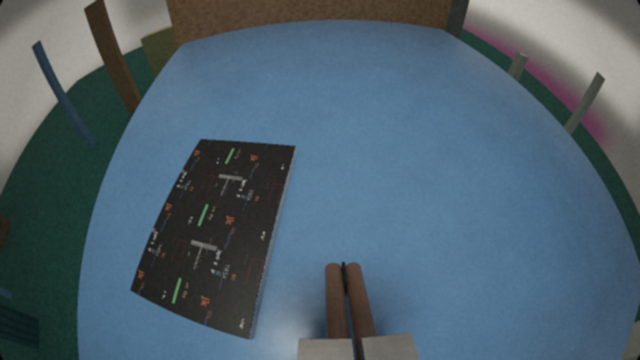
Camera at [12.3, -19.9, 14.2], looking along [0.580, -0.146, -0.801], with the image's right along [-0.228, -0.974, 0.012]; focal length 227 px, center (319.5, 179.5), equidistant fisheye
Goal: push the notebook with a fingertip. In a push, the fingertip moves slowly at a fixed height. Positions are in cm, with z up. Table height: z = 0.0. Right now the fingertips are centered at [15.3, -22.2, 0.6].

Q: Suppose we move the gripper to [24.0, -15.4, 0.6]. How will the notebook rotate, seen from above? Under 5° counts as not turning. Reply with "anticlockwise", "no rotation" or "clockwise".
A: anticlockwise

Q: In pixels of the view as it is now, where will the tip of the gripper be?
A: [229, 176]

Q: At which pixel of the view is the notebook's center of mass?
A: [214, 218]

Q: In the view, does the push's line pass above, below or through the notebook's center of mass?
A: Above it
